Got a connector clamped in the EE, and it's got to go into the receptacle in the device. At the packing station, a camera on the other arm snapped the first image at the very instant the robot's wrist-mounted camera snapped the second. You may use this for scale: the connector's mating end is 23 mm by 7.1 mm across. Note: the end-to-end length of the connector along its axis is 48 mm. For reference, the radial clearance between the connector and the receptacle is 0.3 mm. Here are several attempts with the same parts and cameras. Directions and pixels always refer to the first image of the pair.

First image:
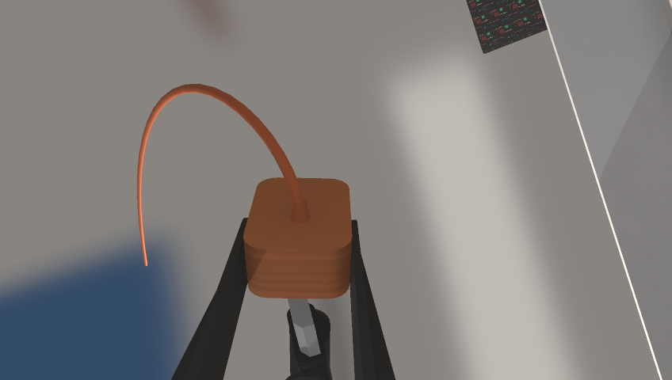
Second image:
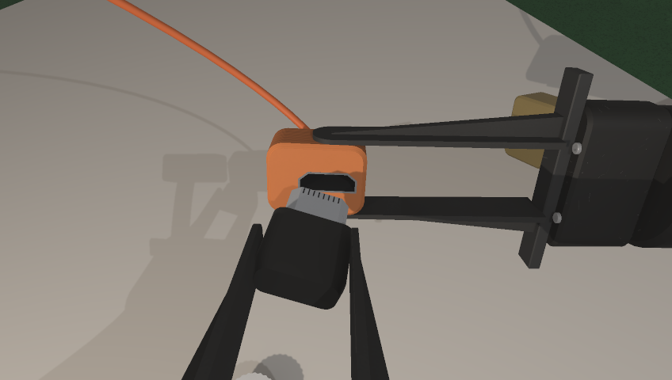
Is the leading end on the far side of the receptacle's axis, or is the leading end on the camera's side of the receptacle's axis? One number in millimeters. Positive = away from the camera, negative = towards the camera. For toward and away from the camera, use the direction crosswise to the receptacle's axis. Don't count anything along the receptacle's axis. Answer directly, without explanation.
+2.4
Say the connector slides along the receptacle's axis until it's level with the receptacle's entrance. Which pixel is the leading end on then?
(297, 263)
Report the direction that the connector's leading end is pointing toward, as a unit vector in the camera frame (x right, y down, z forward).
[-0.11, -0.79, -0.60]

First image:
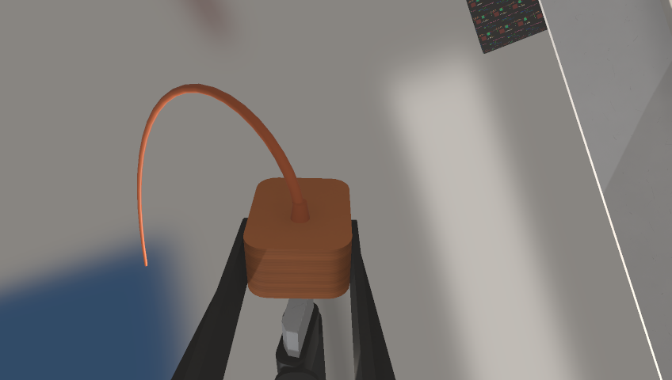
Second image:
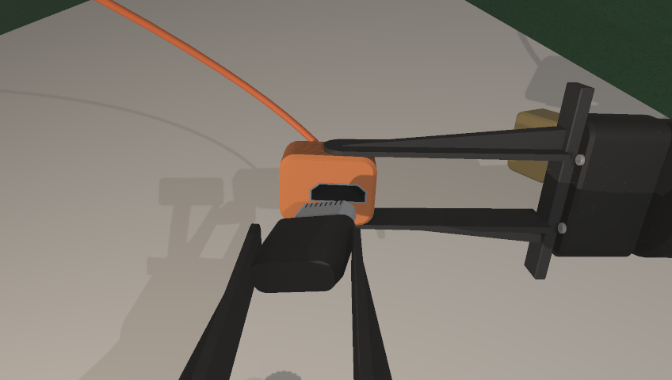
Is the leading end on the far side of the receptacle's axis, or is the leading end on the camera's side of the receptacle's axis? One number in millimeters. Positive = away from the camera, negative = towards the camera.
+4.7
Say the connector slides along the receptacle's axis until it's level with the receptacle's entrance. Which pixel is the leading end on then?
(295, 259)
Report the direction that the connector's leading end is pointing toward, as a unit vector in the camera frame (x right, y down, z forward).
[0.03, -0.75, -0.66]

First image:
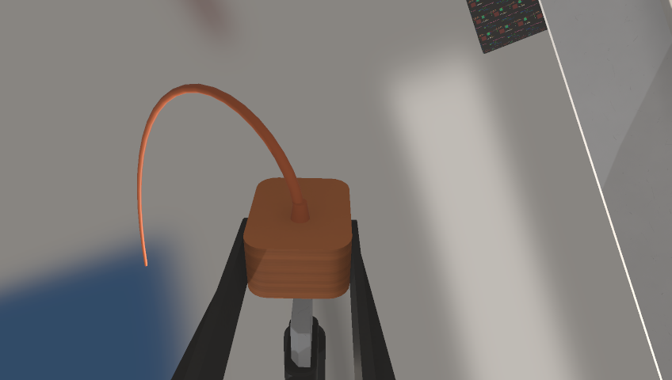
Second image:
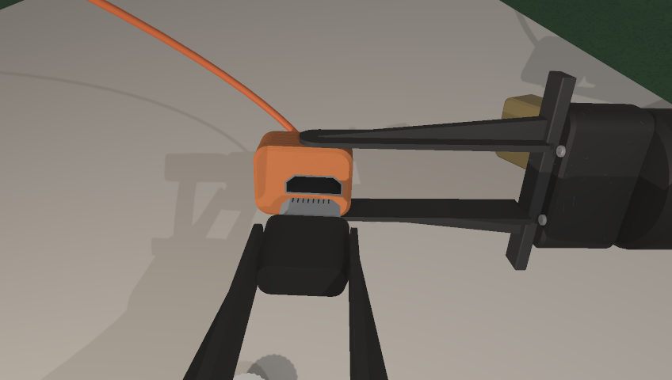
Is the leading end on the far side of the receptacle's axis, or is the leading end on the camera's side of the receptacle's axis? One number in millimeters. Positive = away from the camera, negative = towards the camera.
0.0
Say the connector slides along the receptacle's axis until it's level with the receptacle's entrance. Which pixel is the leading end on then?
(301, 268)
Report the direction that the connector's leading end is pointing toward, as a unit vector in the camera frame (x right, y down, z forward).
[0.03, -0.86, -0.51]

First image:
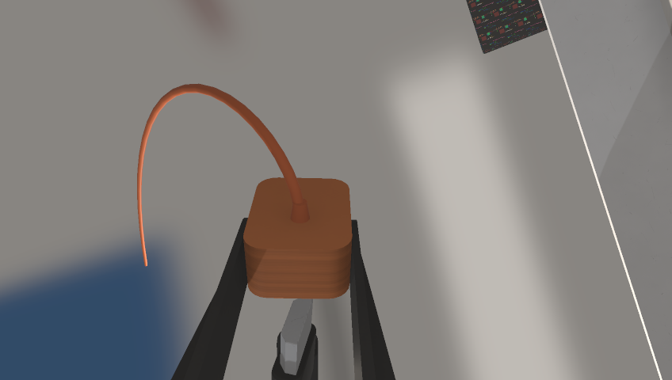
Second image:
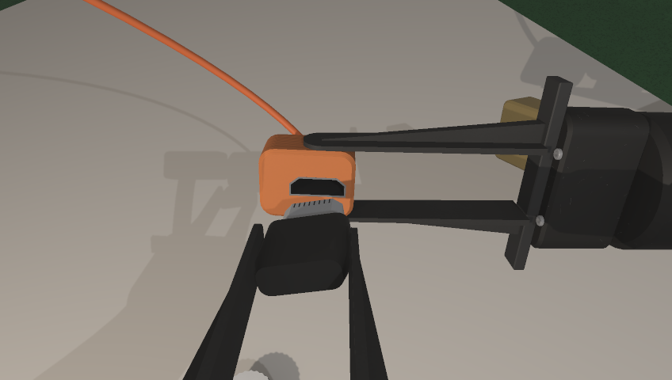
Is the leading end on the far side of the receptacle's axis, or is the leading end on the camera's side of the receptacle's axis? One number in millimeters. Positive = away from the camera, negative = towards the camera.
+0.3
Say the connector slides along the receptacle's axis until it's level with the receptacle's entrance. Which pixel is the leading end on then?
(295, 267)
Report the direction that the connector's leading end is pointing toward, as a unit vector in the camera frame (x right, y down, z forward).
[0.08, -0.84, -0.54]

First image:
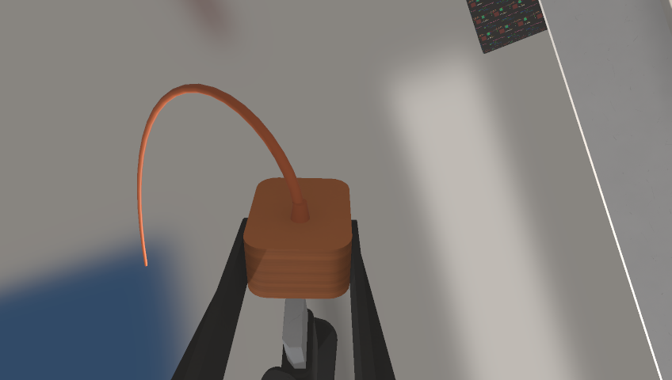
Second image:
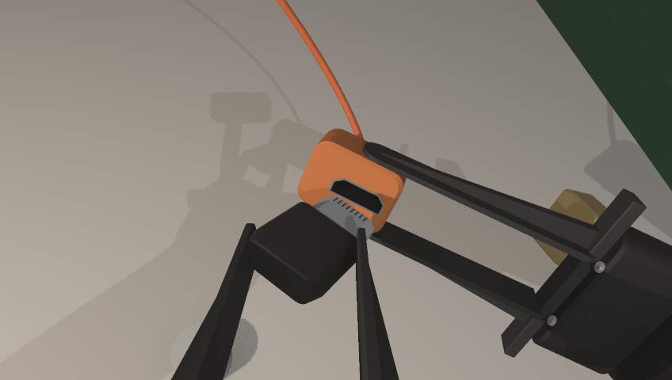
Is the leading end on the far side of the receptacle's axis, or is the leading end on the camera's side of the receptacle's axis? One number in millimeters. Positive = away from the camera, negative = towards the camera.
0.0
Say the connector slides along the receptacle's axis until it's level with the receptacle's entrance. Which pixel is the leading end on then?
(291, 268)
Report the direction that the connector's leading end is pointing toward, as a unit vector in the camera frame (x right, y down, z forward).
[-0.04, -0.70, -0.71]

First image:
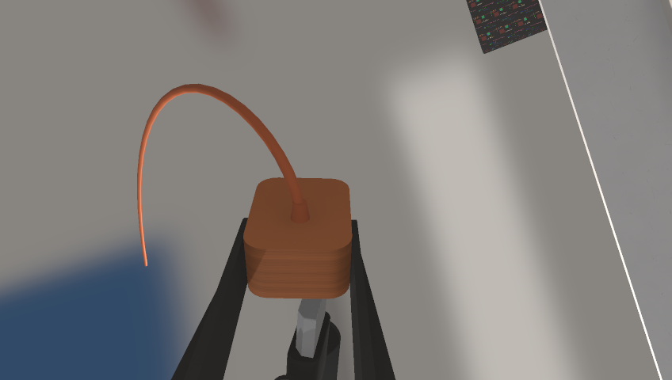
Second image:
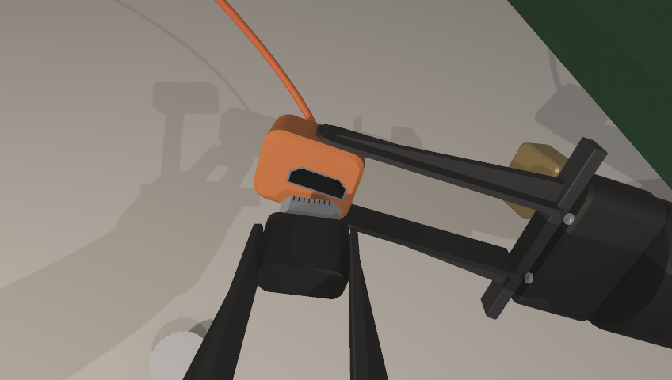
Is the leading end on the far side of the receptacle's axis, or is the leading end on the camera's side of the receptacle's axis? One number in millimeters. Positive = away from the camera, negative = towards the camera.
-0.5
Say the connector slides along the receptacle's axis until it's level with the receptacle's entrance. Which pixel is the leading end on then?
(312, 268)
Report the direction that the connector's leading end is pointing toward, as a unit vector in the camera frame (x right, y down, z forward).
[0.08, -0.89, -0.44]
